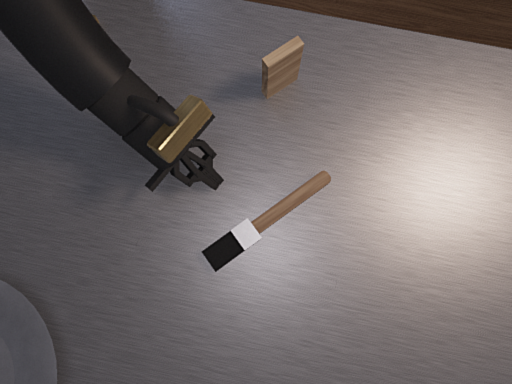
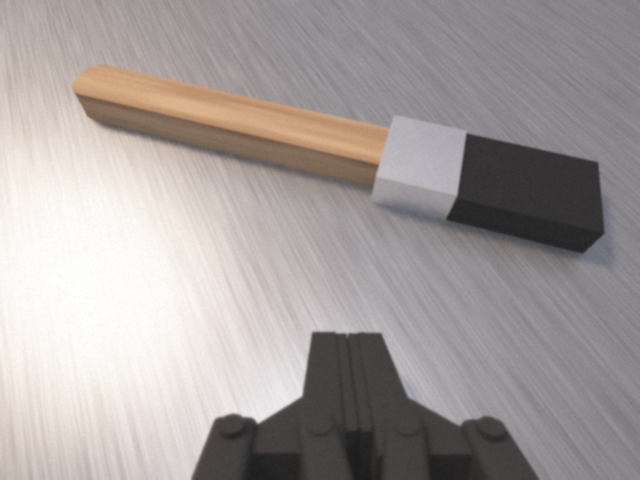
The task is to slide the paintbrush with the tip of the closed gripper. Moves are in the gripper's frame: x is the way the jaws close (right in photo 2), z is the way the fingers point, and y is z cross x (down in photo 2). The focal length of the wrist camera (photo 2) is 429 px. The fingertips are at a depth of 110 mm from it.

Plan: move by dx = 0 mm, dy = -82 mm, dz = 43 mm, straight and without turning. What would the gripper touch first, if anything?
Nothing

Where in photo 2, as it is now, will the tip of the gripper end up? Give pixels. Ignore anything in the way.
[350, 20]
